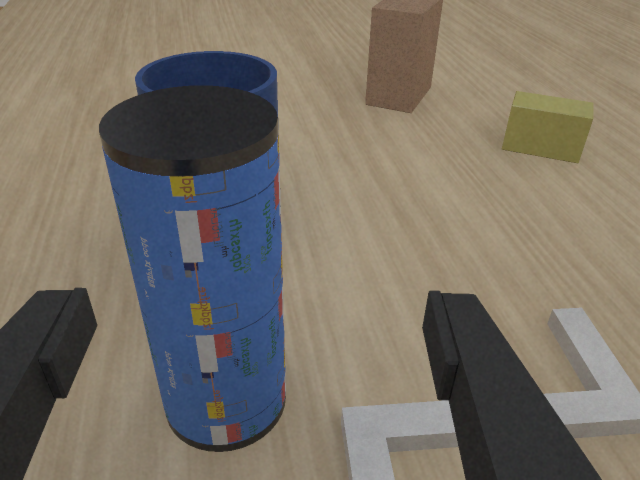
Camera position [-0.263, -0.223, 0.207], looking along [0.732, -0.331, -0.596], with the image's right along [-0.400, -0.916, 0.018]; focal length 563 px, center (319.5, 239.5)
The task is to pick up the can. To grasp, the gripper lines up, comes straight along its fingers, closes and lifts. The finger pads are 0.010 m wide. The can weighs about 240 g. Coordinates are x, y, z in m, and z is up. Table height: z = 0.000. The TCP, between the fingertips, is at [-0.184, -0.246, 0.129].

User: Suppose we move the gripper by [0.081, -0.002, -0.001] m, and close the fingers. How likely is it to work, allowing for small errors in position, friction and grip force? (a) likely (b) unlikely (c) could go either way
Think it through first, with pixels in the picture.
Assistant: Open fingertips: [73, 136] and [289, 139]
Their height above the table: 0.128 m
Way in: clear.
The fingers overlap it by 0.024 m from their tips.
Width at the pads: 0.052 m
Once gripped, the pads press on it about 5° from head-on.
Weight: about 240 g
Center of mass: [211, 284]
The pads can hold that.
Answer: a
